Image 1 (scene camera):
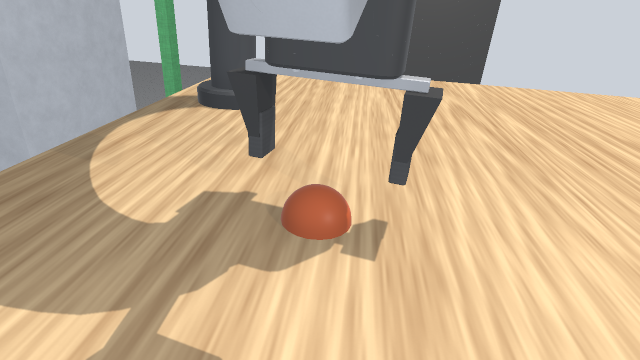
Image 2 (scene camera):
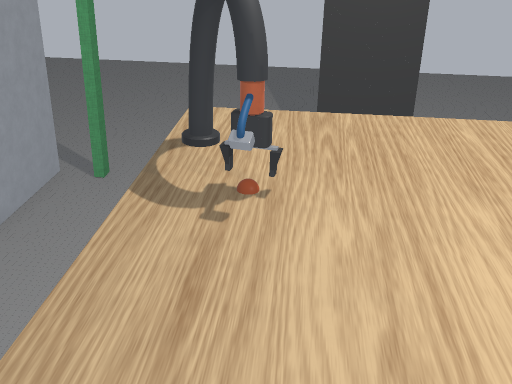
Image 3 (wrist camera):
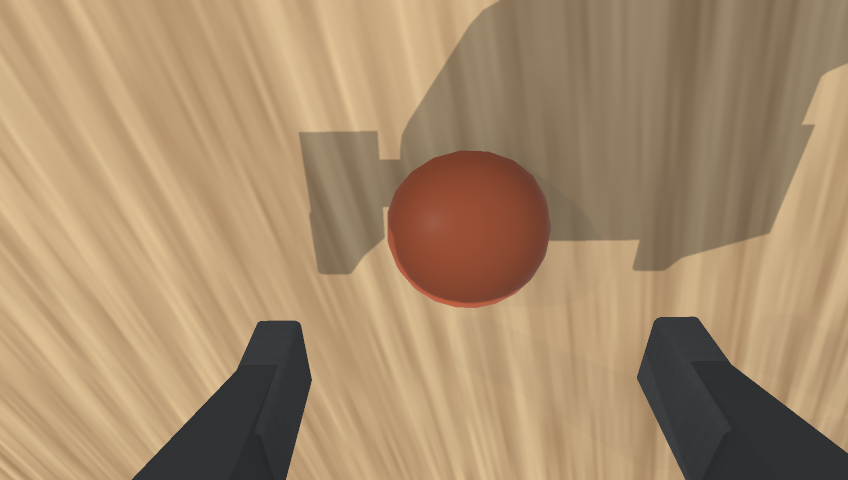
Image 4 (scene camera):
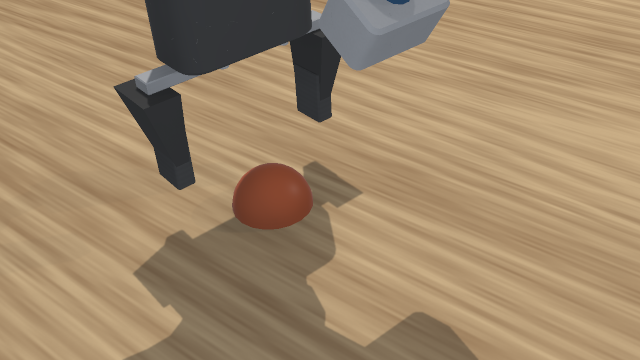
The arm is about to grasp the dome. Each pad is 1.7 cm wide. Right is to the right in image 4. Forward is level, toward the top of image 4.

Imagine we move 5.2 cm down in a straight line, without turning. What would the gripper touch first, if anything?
The table
